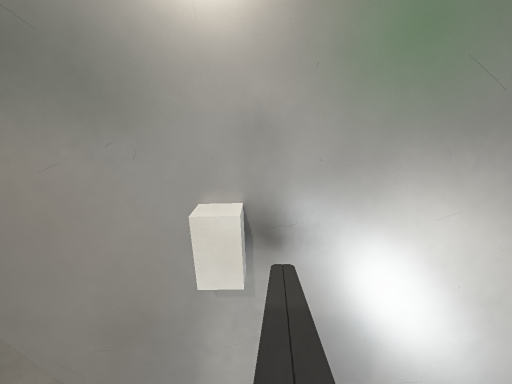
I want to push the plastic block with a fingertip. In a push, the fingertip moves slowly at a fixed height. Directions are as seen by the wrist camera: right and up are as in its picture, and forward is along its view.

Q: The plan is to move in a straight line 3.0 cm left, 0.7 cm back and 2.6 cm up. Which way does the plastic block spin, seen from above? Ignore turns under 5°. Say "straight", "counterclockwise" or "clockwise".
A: counterclockwise
